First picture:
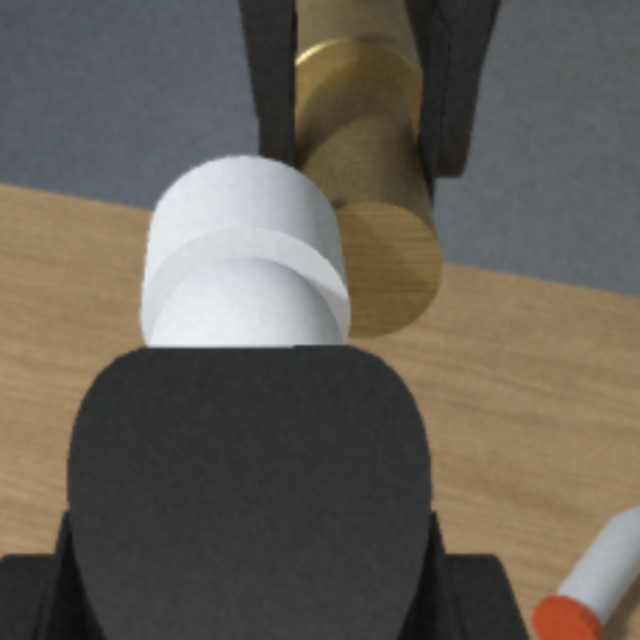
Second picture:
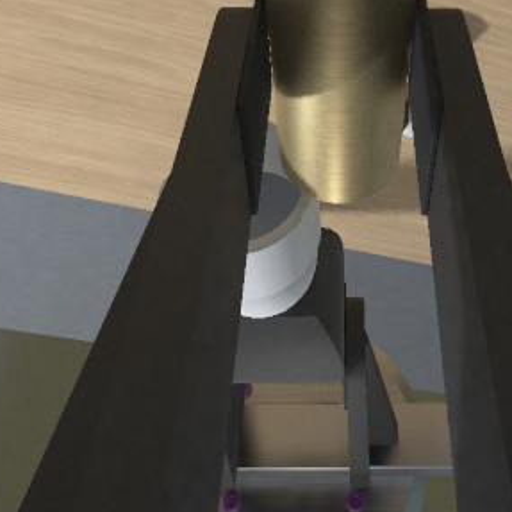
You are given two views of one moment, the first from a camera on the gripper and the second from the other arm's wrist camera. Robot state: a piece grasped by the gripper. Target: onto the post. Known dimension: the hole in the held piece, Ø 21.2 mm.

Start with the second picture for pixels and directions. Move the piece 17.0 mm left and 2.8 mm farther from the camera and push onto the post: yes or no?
No. That move goes the wrong way. Swing the piece's back end 3 degrees left and 3 degrees closer to the camera, pivoting on its leading end. Shift the piece 17.0 mm right and 2.8 mm farther from the camera. Then guide it straight on.
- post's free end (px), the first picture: [367, 273]
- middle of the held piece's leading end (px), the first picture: [244, 246]
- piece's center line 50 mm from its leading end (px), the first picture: [249, 511]
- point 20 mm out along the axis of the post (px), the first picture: [376, 353]
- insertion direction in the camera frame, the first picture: [0.01, -0.67, 0.75]
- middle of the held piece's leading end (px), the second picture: [240, 181]
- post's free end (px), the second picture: [339, 149]
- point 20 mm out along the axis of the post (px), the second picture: [339, 212]
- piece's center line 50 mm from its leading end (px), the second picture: [272, 299]
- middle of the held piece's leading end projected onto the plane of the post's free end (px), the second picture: [239, 173]
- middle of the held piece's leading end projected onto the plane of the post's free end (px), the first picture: [245, 238]
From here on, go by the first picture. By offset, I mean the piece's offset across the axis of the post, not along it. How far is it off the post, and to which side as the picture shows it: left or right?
16.3 mm to the left
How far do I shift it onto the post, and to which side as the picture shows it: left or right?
16.3 mm to the right
